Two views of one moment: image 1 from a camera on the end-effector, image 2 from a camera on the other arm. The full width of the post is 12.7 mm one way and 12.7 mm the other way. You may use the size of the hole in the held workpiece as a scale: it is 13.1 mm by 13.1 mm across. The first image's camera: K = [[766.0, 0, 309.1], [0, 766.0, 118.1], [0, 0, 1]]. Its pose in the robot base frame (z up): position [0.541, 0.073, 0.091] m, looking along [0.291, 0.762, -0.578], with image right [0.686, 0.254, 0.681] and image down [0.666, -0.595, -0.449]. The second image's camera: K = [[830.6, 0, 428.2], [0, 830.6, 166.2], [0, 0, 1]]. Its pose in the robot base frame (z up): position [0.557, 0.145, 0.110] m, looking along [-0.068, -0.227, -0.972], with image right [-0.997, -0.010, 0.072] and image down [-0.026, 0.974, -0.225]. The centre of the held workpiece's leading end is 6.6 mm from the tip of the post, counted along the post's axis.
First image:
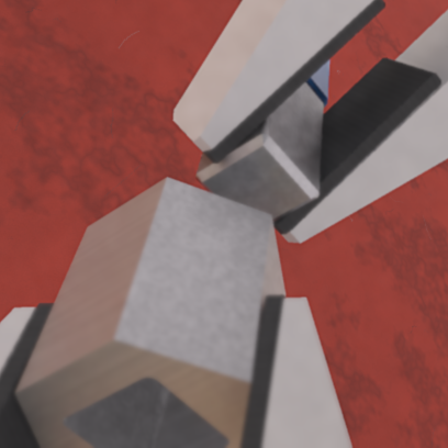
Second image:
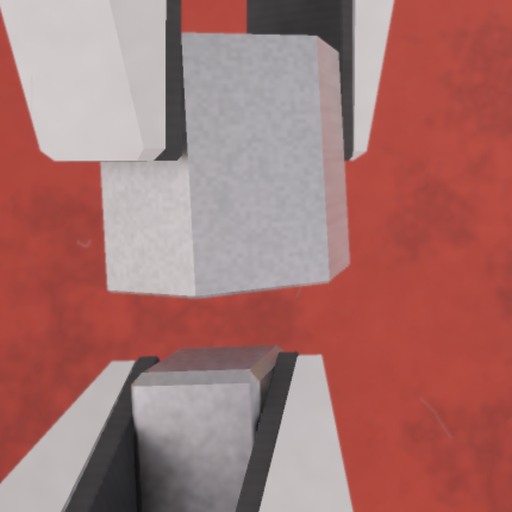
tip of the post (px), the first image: (256, 190)
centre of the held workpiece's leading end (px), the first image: (189, 260)
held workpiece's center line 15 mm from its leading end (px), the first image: (167, 347)
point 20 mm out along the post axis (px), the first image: (238, 295)
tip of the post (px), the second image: (213, 358)
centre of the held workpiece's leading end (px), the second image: (236, 278)
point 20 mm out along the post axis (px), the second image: (204, 163)
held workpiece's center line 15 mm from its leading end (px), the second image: (229, 149)
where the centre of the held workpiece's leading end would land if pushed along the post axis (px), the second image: (239, 335)
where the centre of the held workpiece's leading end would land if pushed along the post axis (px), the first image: (197, 228)

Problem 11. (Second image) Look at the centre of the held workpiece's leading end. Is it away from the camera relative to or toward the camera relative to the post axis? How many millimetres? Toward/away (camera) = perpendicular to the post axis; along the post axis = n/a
away, 11 mm

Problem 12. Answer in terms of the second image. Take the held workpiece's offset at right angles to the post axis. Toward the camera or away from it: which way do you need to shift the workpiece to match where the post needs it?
Toward

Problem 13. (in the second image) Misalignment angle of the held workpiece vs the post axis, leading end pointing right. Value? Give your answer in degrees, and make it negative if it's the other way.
0

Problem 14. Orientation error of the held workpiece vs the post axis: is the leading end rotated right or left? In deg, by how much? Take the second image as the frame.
0 degrees

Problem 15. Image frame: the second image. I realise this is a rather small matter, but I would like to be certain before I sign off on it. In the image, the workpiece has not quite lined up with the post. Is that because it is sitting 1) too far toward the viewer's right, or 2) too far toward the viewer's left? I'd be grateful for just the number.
1

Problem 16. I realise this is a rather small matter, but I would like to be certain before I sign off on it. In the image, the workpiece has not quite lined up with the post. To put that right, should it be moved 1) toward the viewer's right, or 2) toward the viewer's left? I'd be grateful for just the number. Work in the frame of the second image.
2
